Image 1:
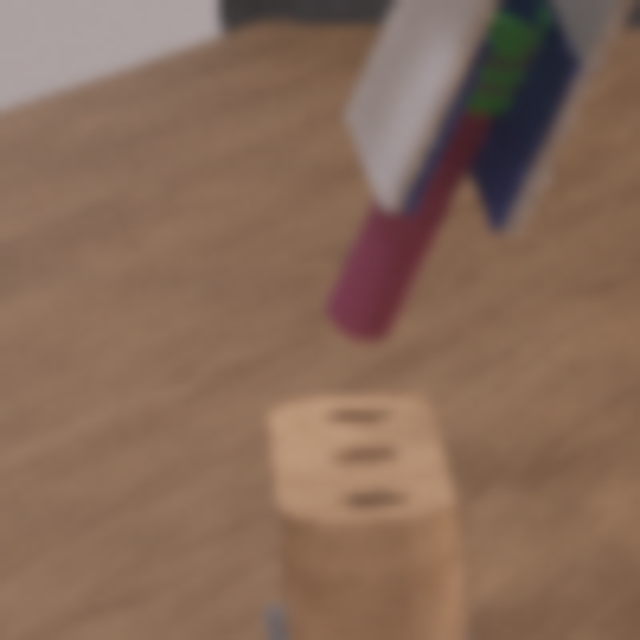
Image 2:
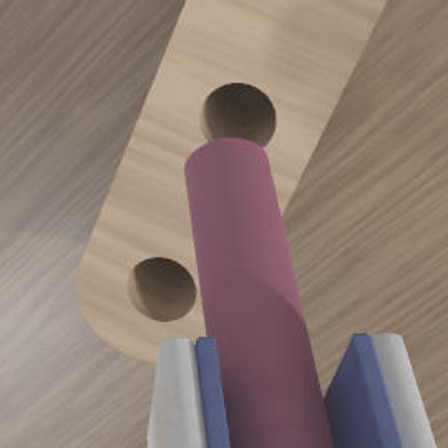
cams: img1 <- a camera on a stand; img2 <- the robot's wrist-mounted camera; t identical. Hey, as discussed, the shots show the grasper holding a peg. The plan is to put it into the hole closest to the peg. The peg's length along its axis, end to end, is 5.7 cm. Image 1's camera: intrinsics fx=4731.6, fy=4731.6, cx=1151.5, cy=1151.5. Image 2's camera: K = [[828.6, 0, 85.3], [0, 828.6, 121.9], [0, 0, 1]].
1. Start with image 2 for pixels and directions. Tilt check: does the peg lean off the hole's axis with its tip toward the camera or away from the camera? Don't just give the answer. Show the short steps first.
Tip at (224, 157)
30 mm back along its center line: (269, 404)
If it were straight, that would be at (188, 263)
The difference has a component of 134.3 px away from the camera
At about 10.19 px/mm, that's 134.3 / 10.19 = 13.2 mm
Its rear end leans asin(13.2 / 30) = 26° that way, so its tip points toward the camera
Answer: Toward
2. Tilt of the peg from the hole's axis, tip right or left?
Left
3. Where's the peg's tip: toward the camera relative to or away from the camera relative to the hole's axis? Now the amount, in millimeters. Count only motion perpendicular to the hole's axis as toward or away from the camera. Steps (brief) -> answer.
Image 2: tip at (224, 157), hole at (237, 120)
Image 1: tip at (354, 325), hole at (364, 455)
Let g be the gap along the axis, d the offset away from image 2's camera, and s the offset to the right in image 2
s ≈ -0.1 mm
In image 2 it looks 4.6 mm out along the axis: 0.26 g + 0.96 d = 4.6
In image 1 it looks 18.0 mm out along the axis: 0.98 g - 0.2 d + 0.02 s = 18.0
Solving: g = 18.3 mm, d = -0.2 mm
Answer: 0.2 mm toward
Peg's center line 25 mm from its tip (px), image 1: (420, 186)
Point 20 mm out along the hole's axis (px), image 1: (354, 314)
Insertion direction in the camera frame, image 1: [0.02, 0.94, 0.35]
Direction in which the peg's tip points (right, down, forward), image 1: [-0.46, 0.66, 0.59]
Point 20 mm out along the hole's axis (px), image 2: (222, 163)
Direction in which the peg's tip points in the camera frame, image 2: [-0.02, -0.73, 0.69]
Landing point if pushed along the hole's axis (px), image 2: (237, 118)
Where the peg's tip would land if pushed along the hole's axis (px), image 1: (364, 455)
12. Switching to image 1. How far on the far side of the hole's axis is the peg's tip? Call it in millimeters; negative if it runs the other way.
+0.3
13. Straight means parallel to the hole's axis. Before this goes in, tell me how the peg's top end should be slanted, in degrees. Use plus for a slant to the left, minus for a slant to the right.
+24°
